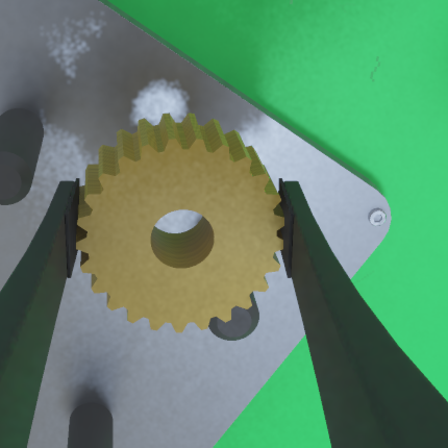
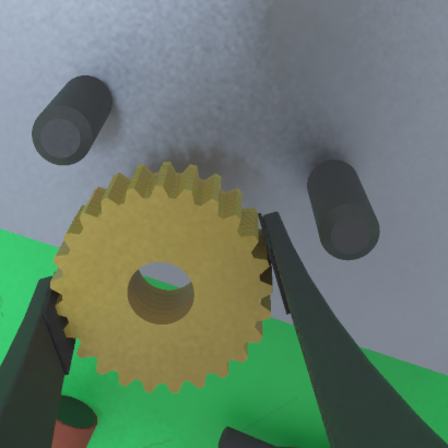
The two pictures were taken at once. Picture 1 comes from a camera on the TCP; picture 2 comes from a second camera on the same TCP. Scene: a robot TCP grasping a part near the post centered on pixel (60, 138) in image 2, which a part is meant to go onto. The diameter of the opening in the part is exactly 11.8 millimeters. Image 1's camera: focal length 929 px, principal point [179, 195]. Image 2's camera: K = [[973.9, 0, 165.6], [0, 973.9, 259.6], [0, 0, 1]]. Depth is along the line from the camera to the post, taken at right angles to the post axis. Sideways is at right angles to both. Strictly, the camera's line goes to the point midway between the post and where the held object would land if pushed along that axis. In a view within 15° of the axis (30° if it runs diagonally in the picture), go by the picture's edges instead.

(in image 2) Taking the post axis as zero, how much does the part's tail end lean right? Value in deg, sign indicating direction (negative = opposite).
-1

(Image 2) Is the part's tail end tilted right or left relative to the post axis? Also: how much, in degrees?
1° left

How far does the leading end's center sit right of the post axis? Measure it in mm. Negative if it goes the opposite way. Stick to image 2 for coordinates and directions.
27.0

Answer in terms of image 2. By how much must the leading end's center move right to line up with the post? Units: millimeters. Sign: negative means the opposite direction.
-27.0

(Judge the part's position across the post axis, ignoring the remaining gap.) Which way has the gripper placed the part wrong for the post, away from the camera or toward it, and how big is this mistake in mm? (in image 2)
Away from the camera, 14.1 mm.
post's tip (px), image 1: [234, 321]
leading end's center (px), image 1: [175, 206]
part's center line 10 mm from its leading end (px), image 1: [179, 226]
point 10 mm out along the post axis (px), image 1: [240, 345]
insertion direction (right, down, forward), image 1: [-0.06, -0.35, 0.93]
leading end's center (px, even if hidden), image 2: [168, 261]
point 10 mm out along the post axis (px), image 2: [50, 151]
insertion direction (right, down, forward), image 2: [0.06, -0.35, 0.93]
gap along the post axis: 2.4 mm
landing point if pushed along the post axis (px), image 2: [169, 256]
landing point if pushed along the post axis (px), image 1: [174, 202]

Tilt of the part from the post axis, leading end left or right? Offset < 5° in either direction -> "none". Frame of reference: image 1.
none

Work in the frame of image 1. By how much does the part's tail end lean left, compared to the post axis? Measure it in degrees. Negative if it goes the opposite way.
-1
